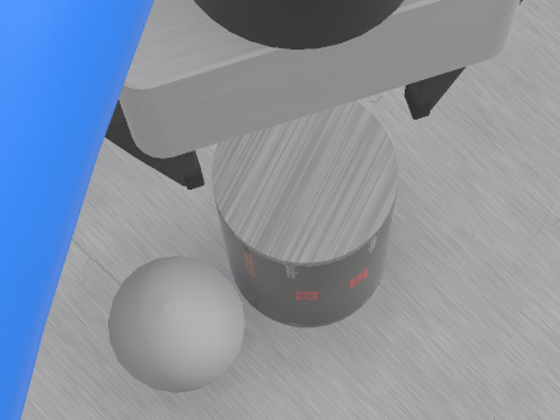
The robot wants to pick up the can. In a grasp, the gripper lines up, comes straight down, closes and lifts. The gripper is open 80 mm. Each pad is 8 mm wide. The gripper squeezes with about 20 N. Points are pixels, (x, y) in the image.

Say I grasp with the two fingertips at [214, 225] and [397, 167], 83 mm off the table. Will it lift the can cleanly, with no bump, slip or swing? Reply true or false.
true
